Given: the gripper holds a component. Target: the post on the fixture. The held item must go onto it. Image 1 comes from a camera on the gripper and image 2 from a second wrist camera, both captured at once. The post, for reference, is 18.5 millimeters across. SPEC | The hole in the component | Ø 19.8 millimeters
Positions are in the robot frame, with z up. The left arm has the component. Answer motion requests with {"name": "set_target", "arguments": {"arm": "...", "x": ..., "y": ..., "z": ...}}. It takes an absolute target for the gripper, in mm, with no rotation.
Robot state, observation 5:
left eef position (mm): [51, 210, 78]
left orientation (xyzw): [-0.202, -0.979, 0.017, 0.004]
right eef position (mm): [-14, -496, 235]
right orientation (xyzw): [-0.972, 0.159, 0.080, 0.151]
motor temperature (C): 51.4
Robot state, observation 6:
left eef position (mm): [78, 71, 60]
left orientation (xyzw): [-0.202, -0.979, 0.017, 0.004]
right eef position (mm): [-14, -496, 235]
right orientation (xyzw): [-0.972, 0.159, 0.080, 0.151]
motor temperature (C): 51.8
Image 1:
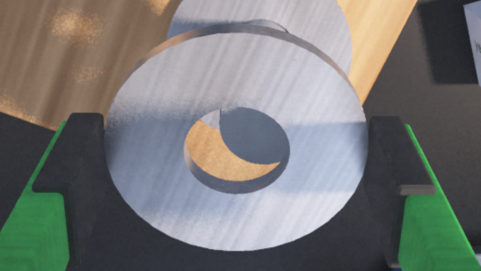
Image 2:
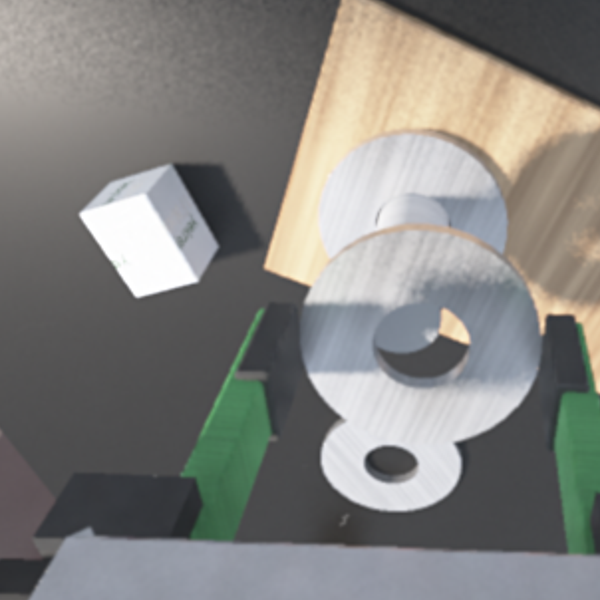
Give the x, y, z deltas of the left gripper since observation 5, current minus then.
[27, -139, -18]

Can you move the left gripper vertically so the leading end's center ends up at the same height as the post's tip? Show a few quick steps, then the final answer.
Now at [78, 71, 60]
Move by [0, 0, -7]
x: 78 + 0 = 78
y: 71 + 0 = 71
z: 60 - 7 = 53
Final answer: {"name": "set_target", "arguments": {"arm": "left", "x": 78, "y": 71, "z": 53}}

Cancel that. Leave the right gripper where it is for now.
{"name": "set_target", "arguments": {"arm": "right", "x": -14, "y": -496, "z": 235}}

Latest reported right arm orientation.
[-0.972, 0.159, 0.080, 0.151]
